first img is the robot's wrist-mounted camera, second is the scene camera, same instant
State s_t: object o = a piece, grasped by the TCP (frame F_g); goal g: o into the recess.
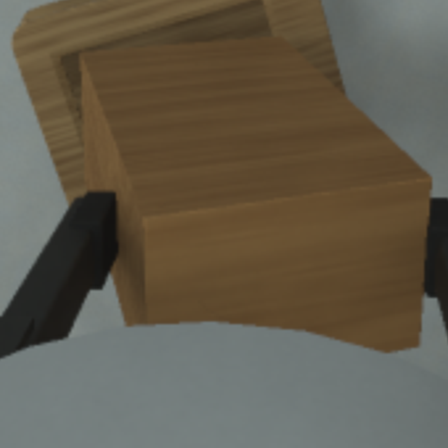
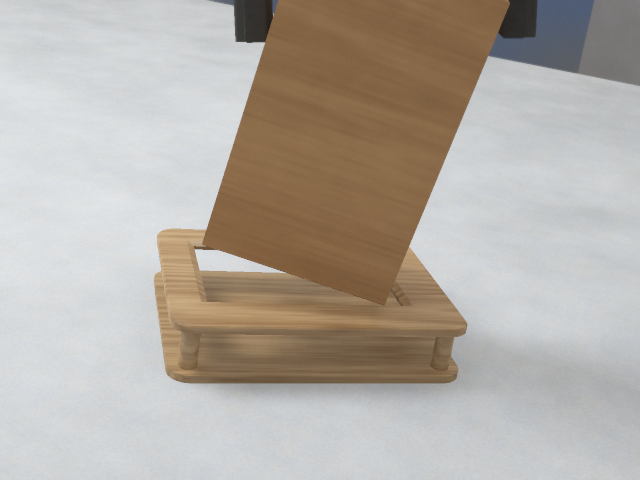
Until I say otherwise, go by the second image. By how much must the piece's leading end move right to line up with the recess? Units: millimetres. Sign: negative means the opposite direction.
-0.4

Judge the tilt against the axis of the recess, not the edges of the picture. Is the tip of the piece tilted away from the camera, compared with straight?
Yes

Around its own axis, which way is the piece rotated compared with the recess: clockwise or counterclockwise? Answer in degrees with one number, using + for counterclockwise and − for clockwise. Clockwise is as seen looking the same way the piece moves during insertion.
-16

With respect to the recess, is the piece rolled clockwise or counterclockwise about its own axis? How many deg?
16° clockwise

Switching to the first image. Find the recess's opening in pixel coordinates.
(182, 93)

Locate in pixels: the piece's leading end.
(184, 107)

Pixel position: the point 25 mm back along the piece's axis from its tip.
(208, 147)

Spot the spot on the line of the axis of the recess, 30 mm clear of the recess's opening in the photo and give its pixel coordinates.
(184, 135)

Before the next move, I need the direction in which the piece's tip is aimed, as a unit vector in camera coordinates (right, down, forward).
[-0.33, -0.26, 0.91]

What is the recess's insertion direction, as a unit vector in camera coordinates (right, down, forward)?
[-0.13, -0.22, 0.97]

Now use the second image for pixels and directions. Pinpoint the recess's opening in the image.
(295, 271)

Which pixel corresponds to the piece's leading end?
(299, 249)

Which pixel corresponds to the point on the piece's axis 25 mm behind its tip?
(327, 170)

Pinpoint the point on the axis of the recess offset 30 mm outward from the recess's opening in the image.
(307, 173)

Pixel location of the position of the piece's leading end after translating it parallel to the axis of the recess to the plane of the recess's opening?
(296, 273)

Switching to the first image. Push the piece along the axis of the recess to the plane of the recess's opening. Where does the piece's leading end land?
(183, 98)

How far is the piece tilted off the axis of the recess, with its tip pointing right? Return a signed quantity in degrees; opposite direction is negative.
-11

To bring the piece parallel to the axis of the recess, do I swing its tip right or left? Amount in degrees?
11° right
